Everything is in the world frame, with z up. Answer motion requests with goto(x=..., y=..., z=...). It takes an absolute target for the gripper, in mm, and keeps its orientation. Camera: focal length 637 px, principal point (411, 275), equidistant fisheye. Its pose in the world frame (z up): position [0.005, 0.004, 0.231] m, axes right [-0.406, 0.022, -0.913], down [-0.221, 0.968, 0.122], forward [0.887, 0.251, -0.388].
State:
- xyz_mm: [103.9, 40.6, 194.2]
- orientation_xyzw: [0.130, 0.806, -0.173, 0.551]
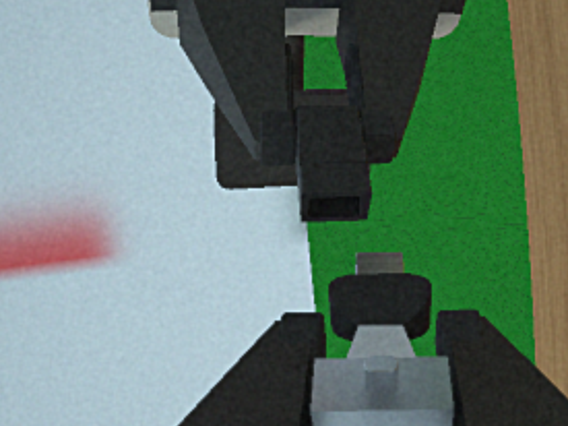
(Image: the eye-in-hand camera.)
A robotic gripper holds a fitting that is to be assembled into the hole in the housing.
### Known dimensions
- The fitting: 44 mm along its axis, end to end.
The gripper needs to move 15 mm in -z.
goto(x=103.9, y=40.6, z=179.2)
